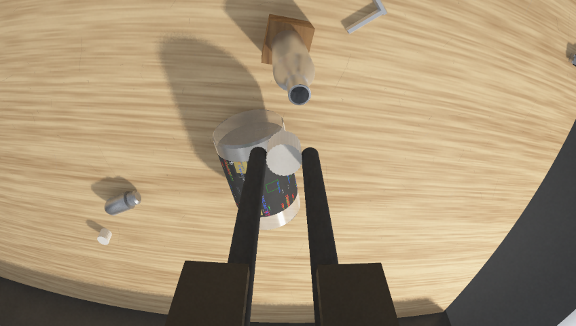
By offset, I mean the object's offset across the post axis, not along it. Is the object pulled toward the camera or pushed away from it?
pushed

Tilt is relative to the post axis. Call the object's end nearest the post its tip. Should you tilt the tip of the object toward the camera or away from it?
toward

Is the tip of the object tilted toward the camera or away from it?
away

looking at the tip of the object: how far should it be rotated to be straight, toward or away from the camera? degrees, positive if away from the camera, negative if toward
-7°

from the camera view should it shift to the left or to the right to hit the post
to the right

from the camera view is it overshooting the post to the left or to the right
to the left
